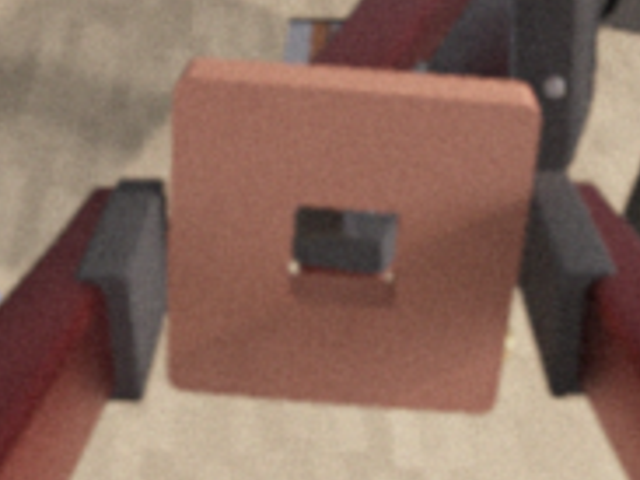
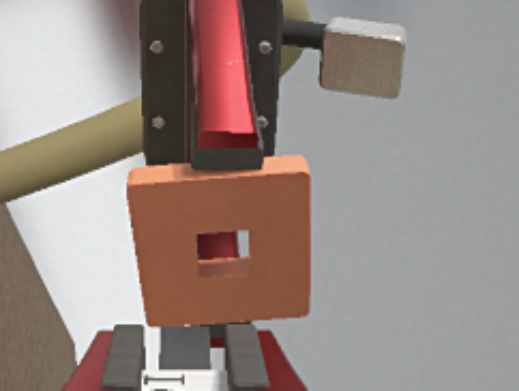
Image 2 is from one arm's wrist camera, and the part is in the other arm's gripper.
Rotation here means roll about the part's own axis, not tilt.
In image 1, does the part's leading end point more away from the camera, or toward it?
Away
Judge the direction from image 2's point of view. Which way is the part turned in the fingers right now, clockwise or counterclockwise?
Counterclockwise
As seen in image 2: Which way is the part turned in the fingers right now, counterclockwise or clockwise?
Counterclockwise
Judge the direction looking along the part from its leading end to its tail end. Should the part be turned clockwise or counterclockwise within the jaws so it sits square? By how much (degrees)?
5.1° clockwise
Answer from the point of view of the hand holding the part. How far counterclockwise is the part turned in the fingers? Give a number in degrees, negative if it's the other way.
-5.1
